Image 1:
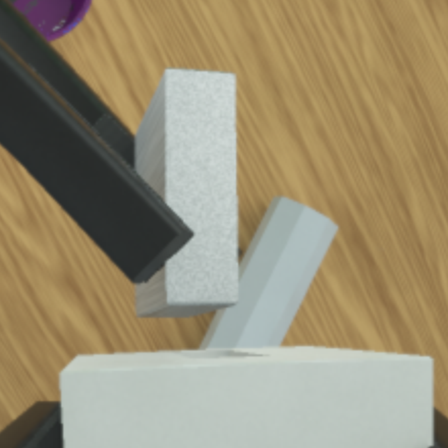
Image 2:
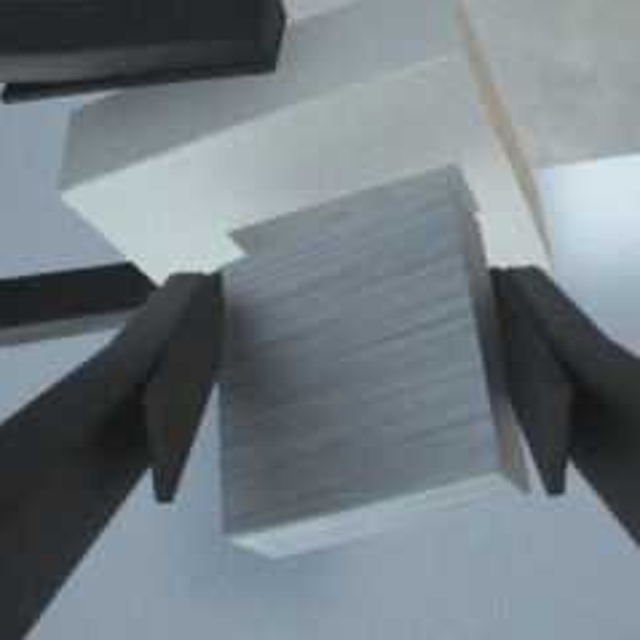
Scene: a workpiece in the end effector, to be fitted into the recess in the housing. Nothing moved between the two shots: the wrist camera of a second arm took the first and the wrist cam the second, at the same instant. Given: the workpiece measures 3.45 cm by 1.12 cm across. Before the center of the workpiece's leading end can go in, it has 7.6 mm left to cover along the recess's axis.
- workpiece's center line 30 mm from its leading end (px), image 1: (179, 149)
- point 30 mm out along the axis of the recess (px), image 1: (208, 186)

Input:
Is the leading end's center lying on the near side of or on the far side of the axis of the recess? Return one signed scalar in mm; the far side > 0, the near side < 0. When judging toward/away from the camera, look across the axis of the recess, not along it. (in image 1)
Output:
0

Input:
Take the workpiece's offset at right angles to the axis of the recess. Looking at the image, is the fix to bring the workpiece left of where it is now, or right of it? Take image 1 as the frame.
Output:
The fix is to bring it right.

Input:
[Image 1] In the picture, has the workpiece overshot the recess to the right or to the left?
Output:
It has overshot to the left.
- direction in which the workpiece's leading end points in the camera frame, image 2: [-0.10, -0.87, 0.48]
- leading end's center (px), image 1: (180, 312)
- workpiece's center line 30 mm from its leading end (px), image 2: (367, 449)
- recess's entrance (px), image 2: (353, 221)
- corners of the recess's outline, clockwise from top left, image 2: (225, 232), (457, 162), (481, 211), (262, 273)

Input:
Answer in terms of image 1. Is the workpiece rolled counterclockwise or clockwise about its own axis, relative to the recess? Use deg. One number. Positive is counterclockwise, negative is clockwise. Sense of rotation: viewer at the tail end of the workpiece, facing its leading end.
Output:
5

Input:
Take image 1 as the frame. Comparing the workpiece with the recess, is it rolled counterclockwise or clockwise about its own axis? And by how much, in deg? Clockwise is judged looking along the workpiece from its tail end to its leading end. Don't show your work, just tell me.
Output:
counterclockwise, 5 deg
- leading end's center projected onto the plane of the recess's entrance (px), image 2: (342, 198)
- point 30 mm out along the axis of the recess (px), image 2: (365, 410)
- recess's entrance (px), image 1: (213, 353)

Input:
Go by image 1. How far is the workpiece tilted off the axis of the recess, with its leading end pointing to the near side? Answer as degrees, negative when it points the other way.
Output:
2

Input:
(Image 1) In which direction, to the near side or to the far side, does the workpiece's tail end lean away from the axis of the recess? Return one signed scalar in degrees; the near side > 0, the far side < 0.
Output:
-2

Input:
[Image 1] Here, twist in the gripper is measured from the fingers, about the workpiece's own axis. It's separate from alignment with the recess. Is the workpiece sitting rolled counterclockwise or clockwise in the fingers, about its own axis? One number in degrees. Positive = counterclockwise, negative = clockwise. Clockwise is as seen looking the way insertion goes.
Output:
27
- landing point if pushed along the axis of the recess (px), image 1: (182, 354)
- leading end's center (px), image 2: (345, 242)

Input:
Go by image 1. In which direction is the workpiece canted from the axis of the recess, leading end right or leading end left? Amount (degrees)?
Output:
left, 1 deg
